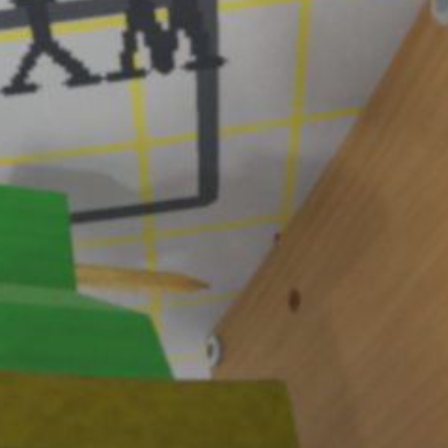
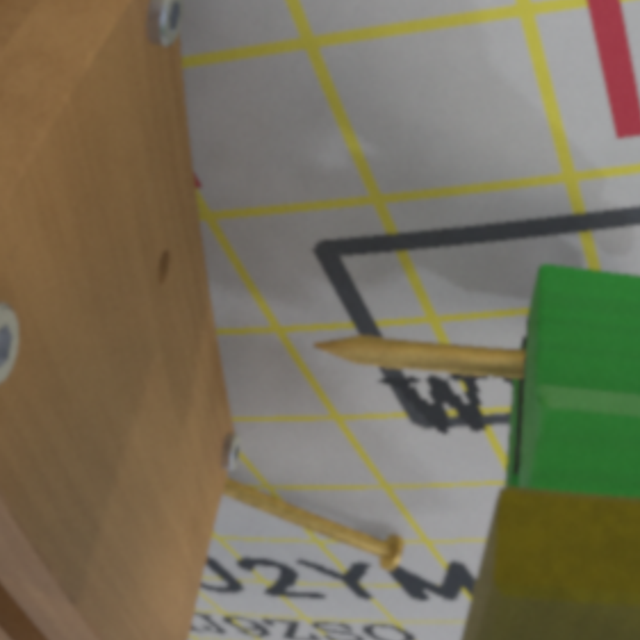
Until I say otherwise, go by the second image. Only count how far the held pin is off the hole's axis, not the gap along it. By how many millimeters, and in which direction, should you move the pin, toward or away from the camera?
3.7 mm toward the camera

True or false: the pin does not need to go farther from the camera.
True

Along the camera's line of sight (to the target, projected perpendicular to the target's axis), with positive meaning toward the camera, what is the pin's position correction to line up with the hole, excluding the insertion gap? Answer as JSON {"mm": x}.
{"mm": 3.7}

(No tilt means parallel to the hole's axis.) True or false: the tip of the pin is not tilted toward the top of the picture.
True

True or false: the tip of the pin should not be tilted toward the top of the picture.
False

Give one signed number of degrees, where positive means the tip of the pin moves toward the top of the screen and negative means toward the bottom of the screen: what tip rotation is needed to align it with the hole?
3

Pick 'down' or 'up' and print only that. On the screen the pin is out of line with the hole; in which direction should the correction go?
up
